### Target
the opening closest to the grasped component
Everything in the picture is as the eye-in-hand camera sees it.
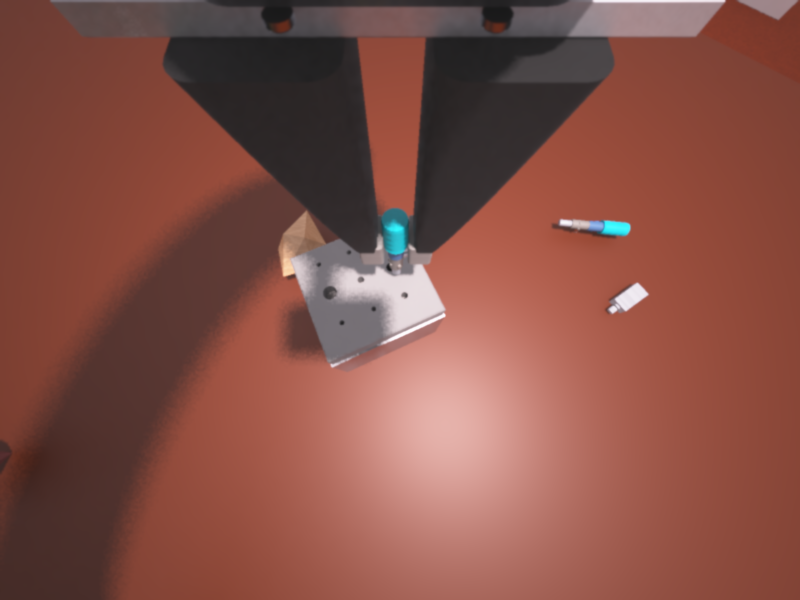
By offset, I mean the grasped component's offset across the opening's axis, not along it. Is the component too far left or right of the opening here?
right
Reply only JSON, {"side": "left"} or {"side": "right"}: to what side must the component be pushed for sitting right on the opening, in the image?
{"side": "left"}
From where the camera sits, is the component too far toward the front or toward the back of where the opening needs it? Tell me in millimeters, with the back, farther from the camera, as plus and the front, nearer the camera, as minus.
-5.4 mm
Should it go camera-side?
No.
